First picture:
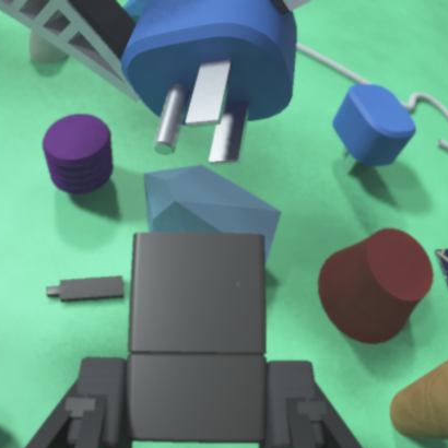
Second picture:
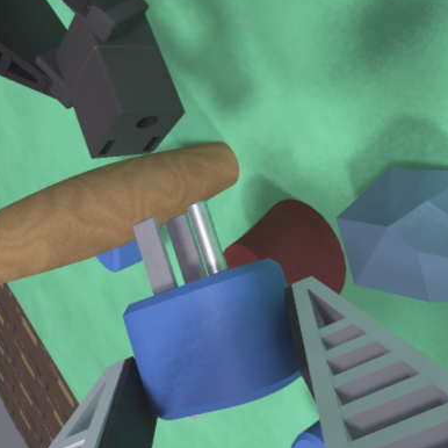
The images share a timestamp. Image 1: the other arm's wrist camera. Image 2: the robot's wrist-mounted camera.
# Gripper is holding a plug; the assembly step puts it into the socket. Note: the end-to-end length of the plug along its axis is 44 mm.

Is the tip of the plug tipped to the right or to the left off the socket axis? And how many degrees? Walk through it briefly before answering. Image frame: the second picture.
Tip at [176, 211]
30 mm back along its center line: [216, 334]
If it were straight, that would be at [222, 331]
The difference has a component of 7.2 px to the left
At about 4.44 px/mm, that's 7.2 / 4.44 = 1.6 mm
Its back end leans asin(1.6 / 30) = 3° that way, so its tip points to the right
Answer: 3 deg right
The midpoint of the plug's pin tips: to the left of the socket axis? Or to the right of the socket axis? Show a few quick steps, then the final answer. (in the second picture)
Tip at [176, 211], socket at [137, 135]
Gap along the axis ≈ 22.4 mm
Pushed straight in, it lands at [145, 130]
Its miss has a component of 9.4 px to the right
Scale that way ≈ 4.06 px/mm
Offset = 9.4 / 4.06 = 2.3 mm
Answer: right
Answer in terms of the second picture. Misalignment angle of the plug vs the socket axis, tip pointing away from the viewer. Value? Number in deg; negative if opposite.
-9
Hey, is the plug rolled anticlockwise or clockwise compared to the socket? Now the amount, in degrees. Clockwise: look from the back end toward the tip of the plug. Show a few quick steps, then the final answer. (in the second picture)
Across its tip, its midline runs from [151, 222] to [203, 199]
Matched to the socket, that would run from [160, 220] to [194, 201]
So it's rolled about 22° clockwise
Answer: 22 deg clockwise
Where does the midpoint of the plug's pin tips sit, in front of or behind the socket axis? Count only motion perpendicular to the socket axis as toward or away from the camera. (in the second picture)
in front
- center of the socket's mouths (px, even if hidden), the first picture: [198, 251]
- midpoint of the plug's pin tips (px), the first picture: [189, 147]
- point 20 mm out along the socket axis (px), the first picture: [200, 154]
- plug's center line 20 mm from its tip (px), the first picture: [206, 78]
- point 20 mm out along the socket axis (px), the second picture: [164, 206]
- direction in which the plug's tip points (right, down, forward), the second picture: [-0.31, -0.94, 0.13]
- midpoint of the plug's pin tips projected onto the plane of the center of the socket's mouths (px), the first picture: [187, 254]
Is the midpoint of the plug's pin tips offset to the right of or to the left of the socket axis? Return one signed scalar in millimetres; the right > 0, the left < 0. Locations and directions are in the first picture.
-2.0
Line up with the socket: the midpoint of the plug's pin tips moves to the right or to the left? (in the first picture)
right
